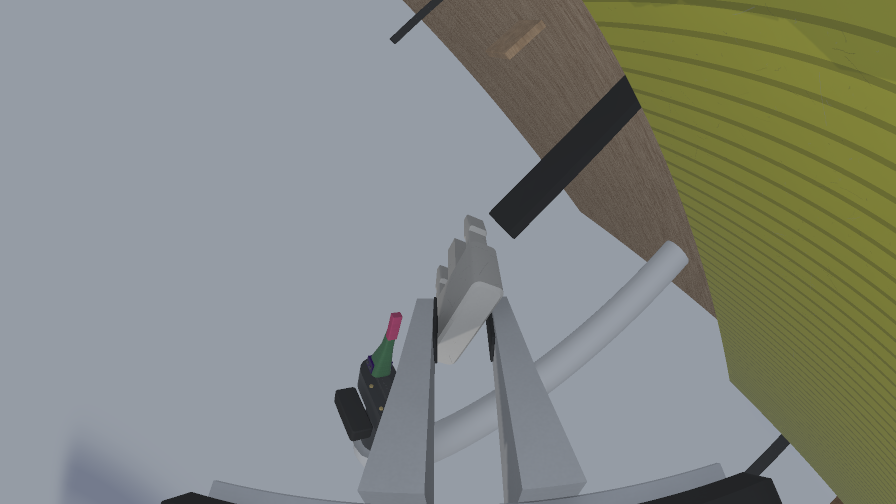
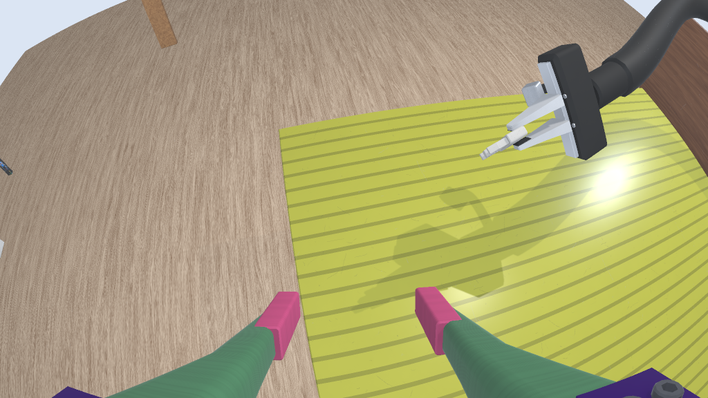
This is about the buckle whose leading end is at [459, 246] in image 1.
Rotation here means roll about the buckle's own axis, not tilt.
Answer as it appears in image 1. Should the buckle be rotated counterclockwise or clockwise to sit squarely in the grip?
Counterclockwise

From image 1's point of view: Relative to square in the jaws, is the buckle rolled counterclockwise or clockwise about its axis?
Clockwise

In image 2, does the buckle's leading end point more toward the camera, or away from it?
Toward

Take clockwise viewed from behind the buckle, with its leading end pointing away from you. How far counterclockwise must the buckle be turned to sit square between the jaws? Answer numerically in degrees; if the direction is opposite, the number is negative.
26

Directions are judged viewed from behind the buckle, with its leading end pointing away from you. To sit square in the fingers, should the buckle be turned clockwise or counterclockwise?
Counterclockwise
